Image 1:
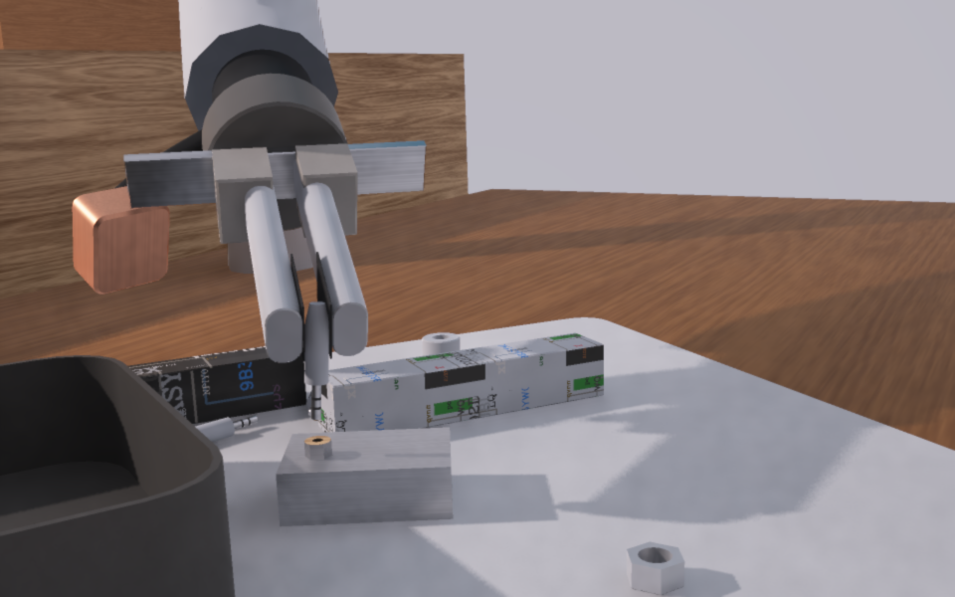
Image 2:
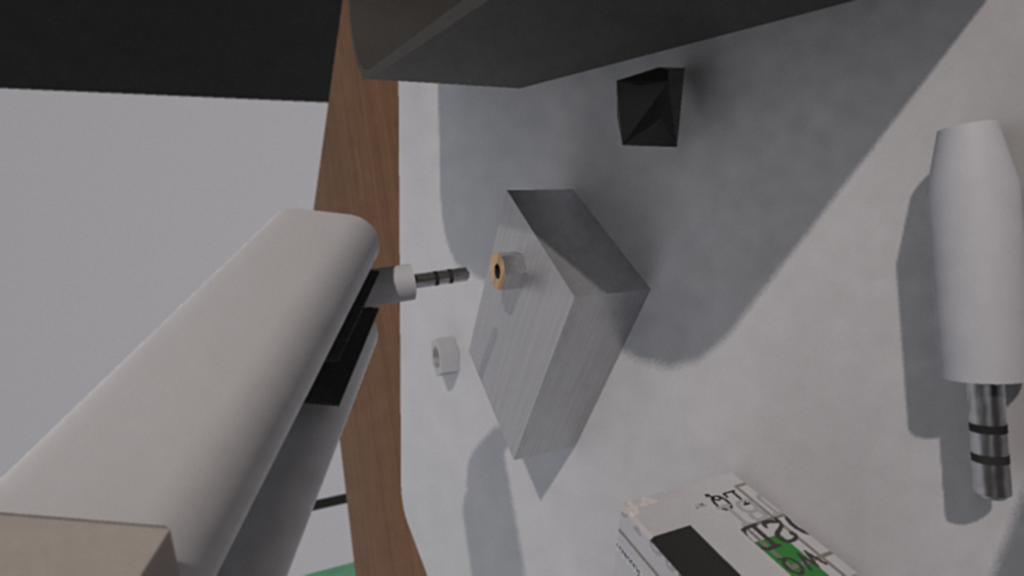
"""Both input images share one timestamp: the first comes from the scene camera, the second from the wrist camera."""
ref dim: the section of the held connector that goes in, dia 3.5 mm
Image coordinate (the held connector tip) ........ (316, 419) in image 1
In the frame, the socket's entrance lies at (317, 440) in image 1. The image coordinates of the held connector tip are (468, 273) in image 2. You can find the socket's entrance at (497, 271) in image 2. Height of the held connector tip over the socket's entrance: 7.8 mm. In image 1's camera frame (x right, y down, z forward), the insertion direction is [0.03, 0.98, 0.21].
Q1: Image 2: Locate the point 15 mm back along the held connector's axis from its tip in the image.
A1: (407, 282)
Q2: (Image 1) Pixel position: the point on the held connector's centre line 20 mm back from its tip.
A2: (316, 366)
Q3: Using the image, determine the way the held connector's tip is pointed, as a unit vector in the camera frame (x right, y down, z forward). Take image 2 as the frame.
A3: [0.92, -0.15, 0.37]
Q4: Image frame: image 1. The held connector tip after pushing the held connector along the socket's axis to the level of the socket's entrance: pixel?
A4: (317, 440)
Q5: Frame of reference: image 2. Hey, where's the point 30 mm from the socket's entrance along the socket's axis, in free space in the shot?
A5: (376, 280)
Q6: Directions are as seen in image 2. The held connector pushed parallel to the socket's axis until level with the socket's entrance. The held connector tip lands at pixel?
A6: (497, 271)
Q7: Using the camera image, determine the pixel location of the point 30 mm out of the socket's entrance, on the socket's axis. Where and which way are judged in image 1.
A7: (312, 360)
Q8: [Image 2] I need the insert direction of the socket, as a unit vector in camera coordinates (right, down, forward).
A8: [0.91, -0.08, 0.40]
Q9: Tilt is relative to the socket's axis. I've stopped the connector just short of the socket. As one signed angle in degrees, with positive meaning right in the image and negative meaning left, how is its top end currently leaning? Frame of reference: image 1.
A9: 4°
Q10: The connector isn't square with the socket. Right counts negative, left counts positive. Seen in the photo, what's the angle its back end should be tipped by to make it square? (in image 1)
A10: 4°
